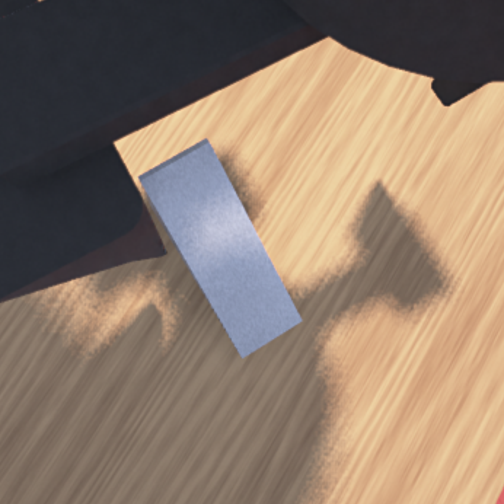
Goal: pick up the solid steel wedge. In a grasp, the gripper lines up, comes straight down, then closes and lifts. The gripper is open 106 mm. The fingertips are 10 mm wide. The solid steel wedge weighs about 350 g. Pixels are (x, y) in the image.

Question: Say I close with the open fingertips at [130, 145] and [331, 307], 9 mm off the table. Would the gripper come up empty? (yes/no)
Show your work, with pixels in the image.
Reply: Way in: clear.
The fingers overlap it by 28 mm from their tips.
They meet a corner or a slope.
That's too steep for friction to hold.
Answer: yes
